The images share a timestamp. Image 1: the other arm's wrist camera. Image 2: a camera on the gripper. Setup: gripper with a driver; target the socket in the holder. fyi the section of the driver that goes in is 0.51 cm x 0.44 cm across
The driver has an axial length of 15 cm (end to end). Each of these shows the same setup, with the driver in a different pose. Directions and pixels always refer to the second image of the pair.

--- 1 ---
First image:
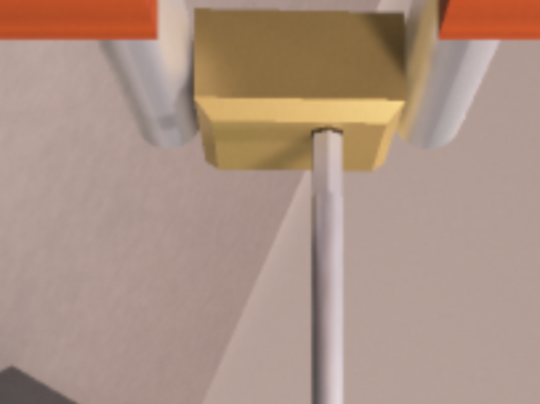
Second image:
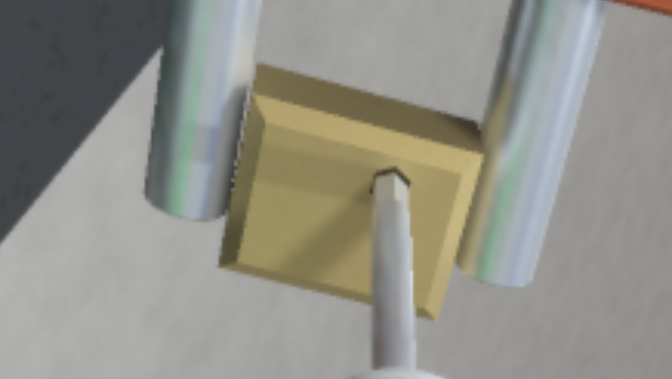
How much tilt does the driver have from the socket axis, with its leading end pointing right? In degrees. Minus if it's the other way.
0
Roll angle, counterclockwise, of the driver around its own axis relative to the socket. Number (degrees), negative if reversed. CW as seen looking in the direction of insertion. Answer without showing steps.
0
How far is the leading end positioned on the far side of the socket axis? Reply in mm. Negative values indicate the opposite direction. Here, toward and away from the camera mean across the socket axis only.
0
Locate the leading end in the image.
(389,190)
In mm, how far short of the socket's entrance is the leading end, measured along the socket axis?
0 mm

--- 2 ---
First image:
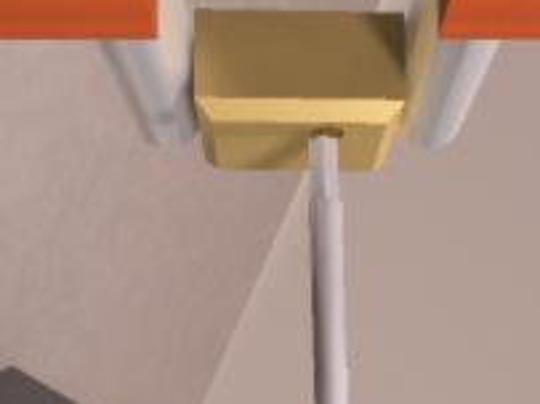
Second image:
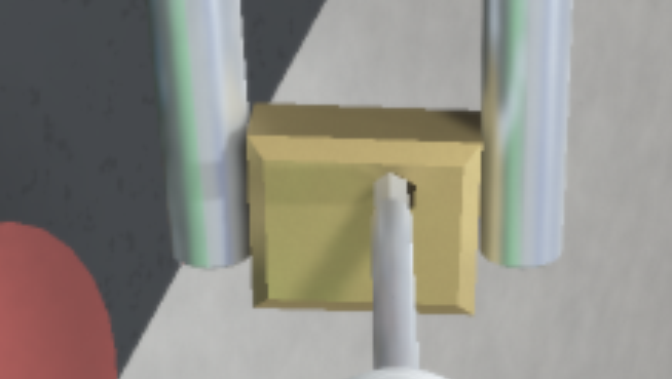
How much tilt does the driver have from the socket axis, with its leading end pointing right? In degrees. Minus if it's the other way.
-2
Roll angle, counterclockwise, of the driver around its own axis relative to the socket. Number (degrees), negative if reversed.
5
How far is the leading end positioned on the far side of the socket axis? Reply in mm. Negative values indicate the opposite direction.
-1
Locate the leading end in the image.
(390,190)
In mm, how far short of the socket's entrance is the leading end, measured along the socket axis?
2 mm

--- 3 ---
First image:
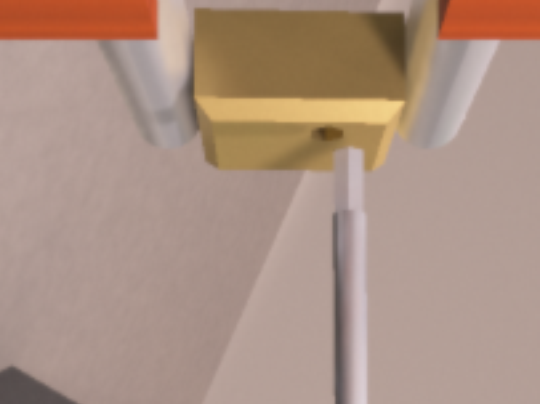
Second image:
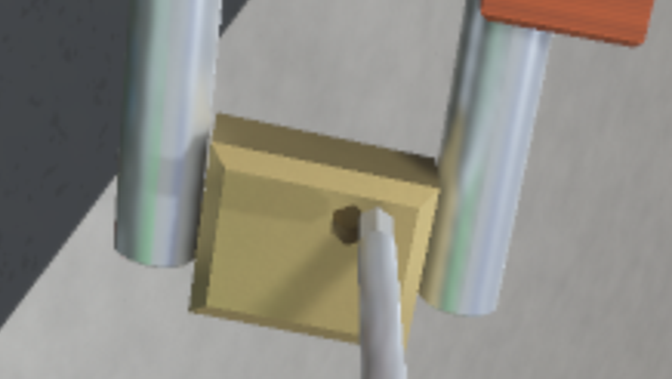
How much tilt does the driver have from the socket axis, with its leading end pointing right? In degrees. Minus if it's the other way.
0
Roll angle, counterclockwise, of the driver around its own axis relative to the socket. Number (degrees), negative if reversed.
6
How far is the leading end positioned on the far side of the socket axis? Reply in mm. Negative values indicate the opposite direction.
-1
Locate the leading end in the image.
(375,224)
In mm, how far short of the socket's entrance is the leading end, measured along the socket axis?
4 mm

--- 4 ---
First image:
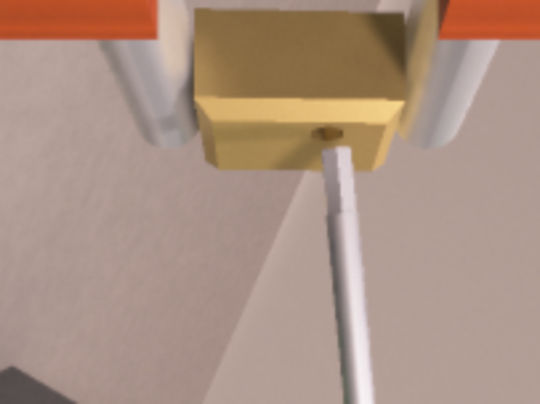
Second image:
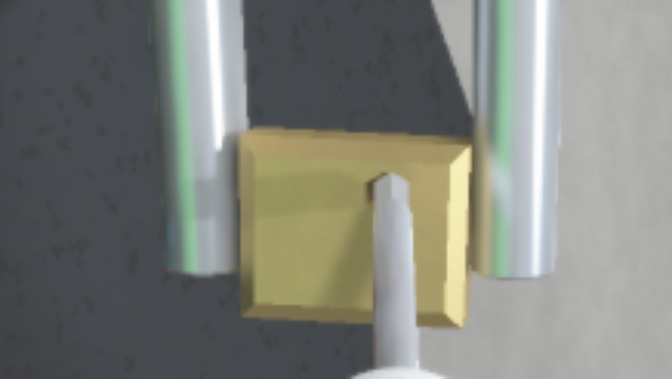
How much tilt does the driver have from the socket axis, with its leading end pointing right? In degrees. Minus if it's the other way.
-6
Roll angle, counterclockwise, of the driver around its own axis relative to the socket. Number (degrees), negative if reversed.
2
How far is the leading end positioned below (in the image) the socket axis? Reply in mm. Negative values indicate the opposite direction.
-1
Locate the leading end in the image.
(391,190)
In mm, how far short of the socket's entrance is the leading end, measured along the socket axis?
3 mm

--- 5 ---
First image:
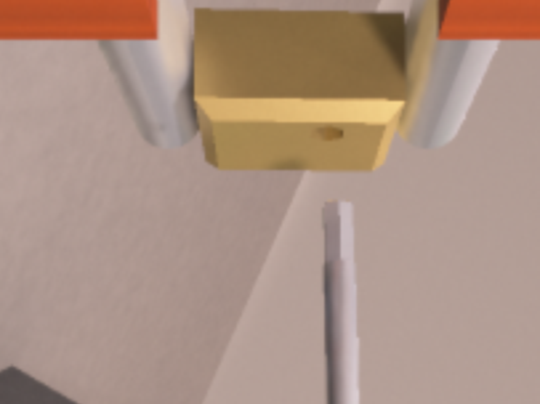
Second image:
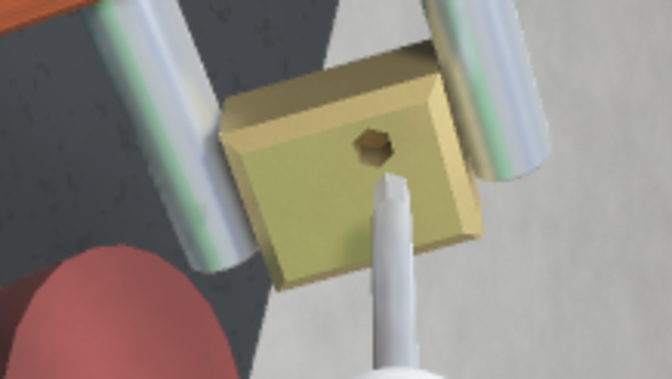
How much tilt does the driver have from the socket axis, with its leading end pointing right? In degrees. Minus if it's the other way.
0
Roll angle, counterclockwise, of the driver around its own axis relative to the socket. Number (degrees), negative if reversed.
-1
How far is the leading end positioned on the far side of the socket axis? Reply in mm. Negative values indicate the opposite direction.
1
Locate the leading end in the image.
(390,190)
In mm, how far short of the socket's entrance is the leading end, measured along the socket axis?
11 mm

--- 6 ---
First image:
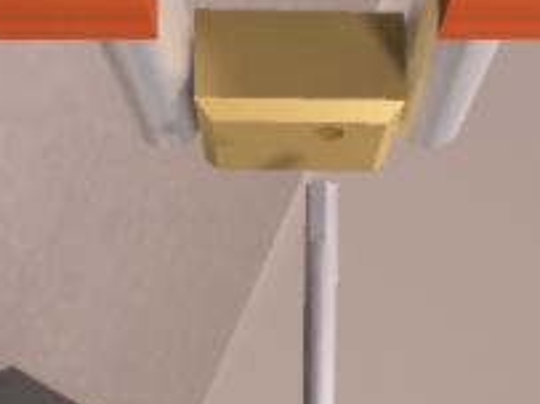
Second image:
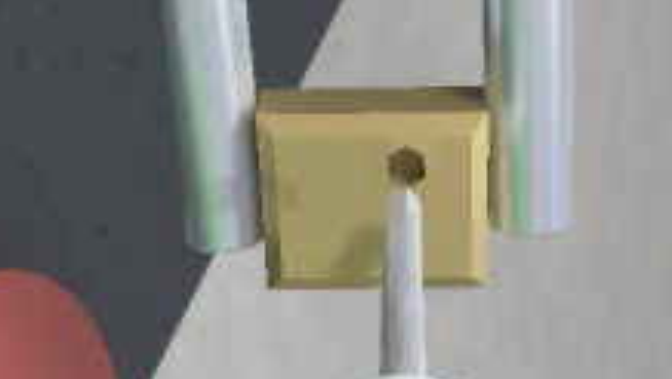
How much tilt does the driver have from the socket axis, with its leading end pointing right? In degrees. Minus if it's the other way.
1
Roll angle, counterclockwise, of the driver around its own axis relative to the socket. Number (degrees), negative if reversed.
-15
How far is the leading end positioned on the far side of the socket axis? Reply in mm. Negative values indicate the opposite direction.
3
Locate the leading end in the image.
(401,203)
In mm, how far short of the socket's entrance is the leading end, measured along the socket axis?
7 mm
